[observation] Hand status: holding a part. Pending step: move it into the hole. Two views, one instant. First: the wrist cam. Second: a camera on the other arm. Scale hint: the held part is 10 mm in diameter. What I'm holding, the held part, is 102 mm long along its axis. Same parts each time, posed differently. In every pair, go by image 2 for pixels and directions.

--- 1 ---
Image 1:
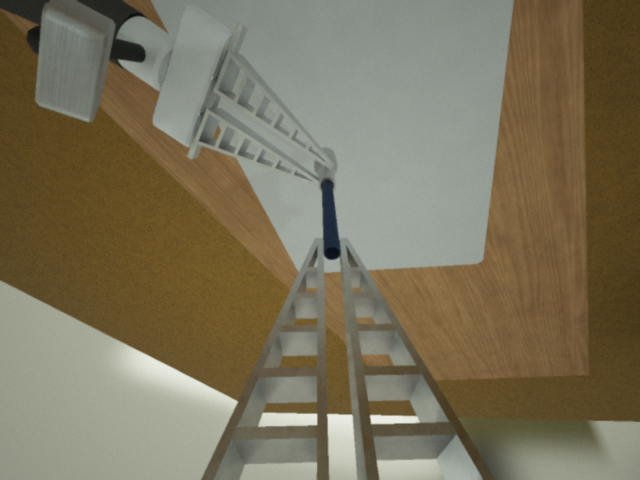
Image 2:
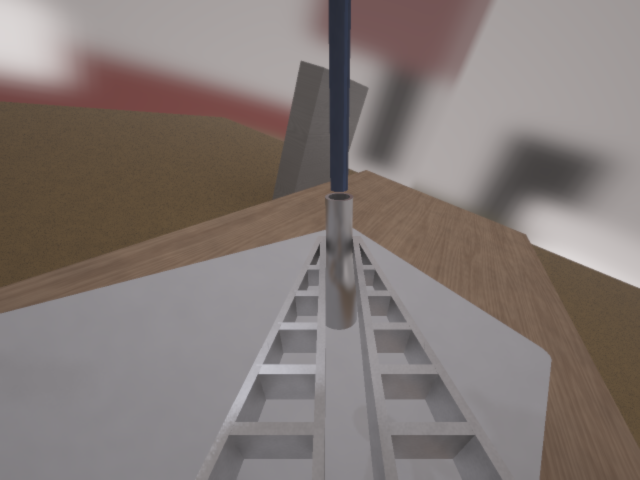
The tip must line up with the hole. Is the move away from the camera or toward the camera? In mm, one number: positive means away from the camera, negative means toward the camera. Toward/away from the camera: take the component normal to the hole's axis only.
0.0

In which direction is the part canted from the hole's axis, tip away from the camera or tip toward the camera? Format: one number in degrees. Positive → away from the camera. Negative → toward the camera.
0.0
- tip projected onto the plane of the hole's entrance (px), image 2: (339, 196)

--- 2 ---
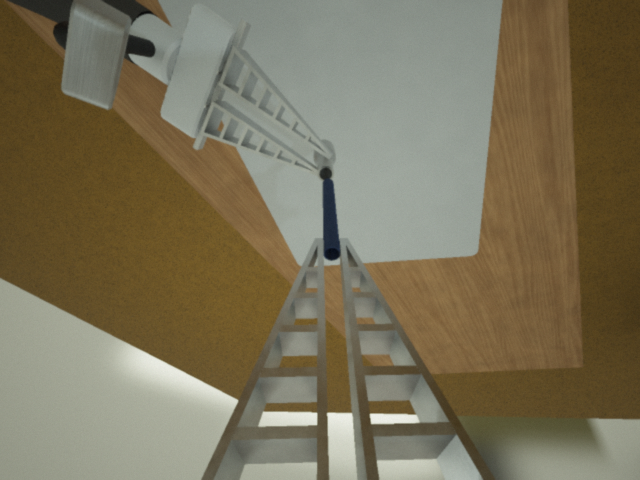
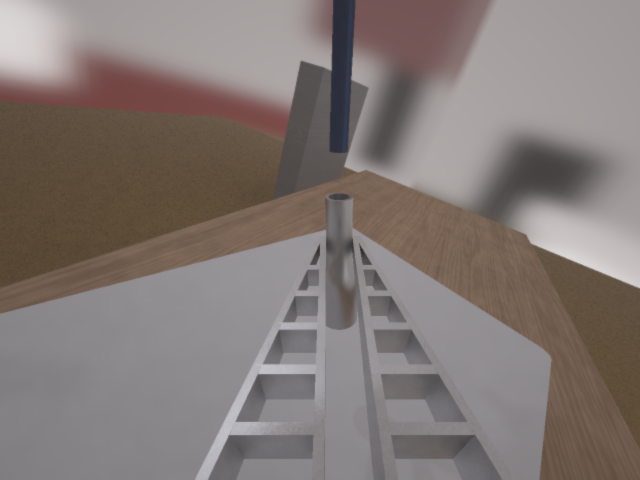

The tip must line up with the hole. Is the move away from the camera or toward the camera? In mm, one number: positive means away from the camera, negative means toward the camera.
-1.5

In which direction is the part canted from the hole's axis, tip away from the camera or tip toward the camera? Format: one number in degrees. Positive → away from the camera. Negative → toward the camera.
-1.0
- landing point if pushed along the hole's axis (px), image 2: (338, 195)

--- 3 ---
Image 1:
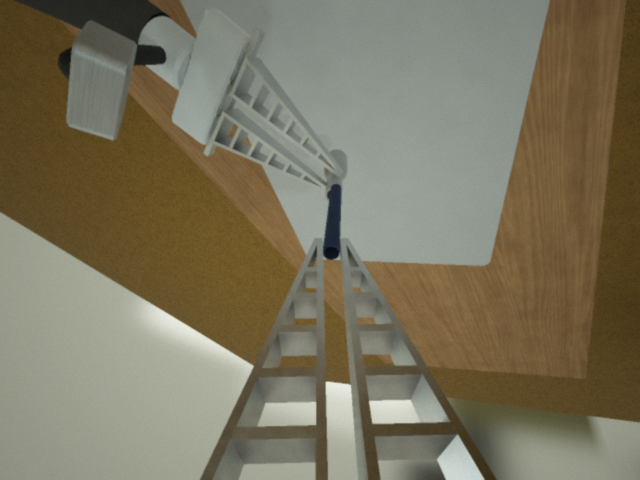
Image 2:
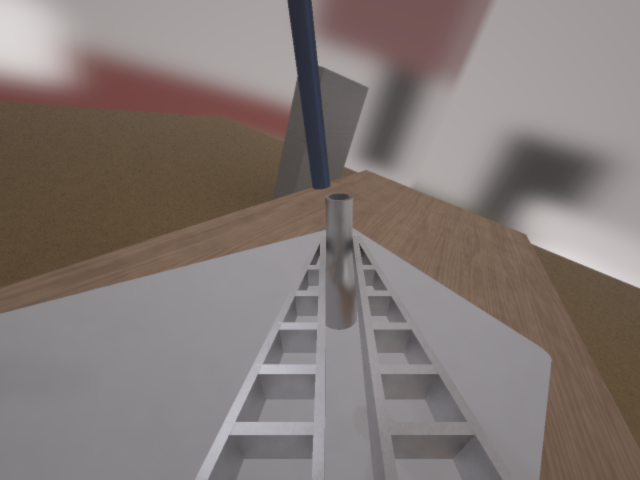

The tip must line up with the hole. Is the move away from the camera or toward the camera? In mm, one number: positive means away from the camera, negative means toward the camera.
+3.7

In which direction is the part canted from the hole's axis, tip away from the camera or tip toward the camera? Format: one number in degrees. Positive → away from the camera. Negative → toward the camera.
+3.2
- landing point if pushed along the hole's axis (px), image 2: (321, 198)
